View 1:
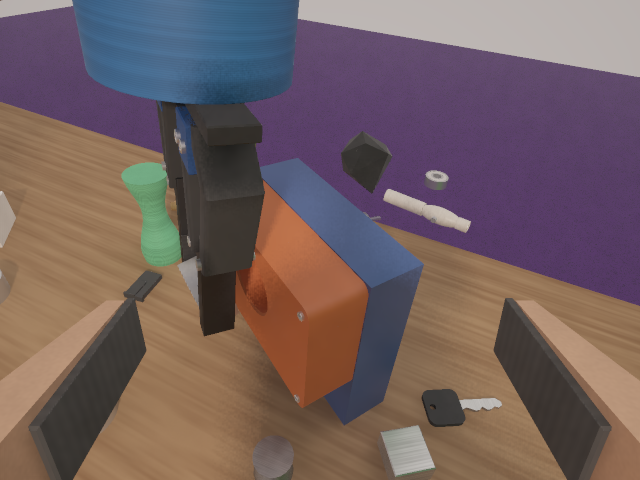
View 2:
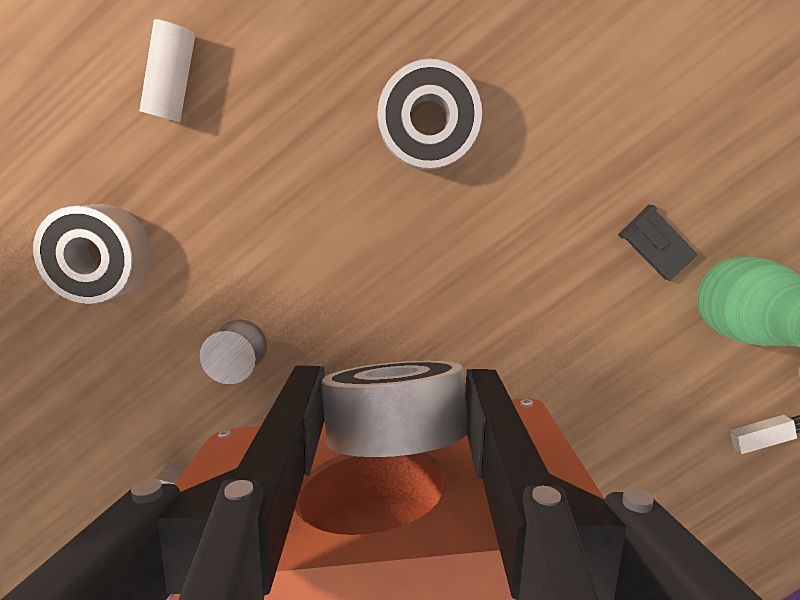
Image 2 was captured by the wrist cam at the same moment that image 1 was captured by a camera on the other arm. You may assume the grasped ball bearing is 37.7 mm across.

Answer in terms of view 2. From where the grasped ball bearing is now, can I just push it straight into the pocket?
Not yet. Tilt the grasped ball bearing's tail end 2° to the left and 11° toward the viewer, pivoting on its leading end. Move the grasped ball bearing 9 mm to the left and 2 mm toward the viewer. Then guide it straight in.
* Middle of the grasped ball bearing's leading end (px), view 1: (222, 282)
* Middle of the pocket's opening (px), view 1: (249, 279)
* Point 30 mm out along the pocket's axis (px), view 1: (194, 300)
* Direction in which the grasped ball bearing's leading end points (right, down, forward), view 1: [0.84, -0.44, 0.31]
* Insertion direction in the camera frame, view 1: [0.84, -0.30, 0.45]
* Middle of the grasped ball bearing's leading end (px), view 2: (397, 433)
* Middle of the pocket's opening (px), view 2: (371, 484)
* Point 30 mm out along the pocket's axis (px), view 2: (356, 378)
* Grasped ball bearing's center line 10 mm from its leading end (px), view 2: (394, 396)
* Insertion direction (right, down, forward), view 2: [0.11, 0.97, 0.21]
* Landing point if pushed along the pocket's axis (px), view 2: (402, 474)
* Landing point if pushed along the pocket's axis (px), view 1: (243, 274)

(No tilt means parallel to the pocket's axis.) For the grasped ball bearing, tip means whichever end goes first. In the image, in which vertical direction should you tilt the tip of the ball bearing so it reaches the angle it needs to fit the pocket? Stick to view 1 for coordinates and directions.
Down
